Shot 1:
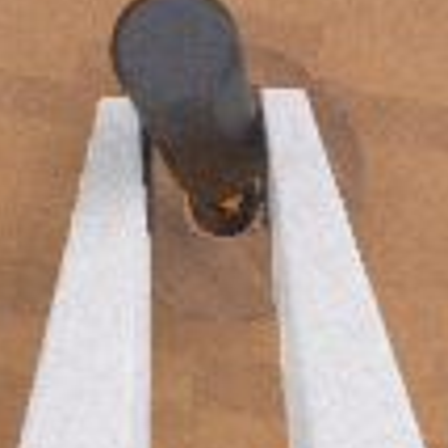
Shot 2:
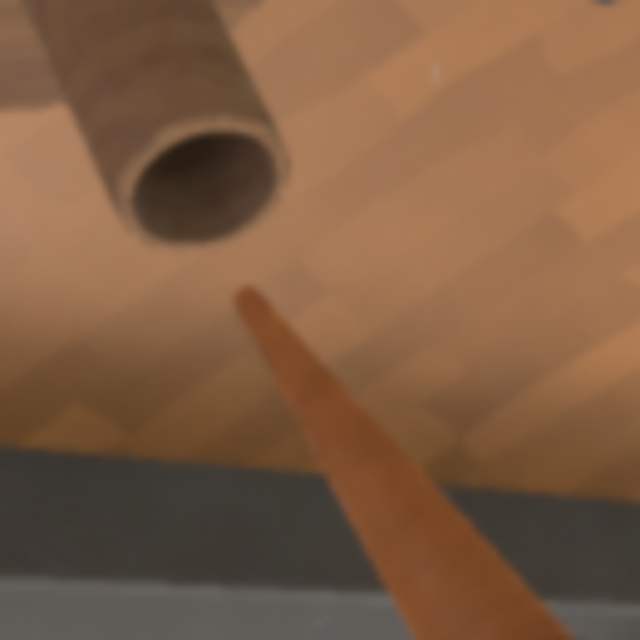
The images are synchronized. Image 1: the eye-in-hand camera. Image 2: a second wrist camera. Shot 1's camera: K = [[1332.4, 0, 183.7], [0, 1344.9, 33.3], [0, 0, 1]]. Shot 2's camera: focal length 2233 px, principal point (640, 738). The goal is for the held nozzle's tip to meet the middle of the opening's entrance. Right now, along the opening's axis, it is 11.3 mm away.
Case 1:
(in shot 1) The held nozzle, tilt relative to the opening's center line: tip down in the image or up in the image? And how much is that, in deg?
Down, 12 degrees
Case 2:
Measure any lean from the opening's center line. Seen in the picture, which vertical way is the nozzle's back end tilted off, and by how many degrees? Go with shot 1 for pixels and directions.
Up, 12°
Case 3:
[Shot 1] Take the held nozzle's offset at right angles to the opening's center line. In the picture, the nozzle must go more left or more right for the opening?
More left
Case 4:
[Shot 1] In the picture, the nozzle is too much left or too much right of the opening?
Too much right
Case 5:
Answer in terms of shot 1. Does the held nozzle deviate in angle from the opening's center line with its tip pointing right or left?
Right
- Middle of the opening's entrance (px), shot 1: (224, 201)
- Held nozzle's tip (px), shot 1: (231, 203)
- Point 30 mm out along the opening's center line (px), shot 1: (227, 213)
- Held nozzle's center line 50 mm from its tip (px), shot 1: (211, 146)
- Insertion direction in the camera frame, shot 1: [0.01, 0.06, 1.00]
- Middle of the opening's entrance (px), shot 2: (205, 188)
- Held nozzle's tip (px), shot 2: (243, 294)
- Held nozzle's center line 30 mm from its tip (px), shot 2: (440, 572)
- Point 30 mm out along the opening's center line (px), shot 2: (330, 455)
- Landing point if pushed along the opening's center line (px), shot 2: (198, 198)
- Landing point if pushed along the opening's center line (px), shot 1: (230, 199)
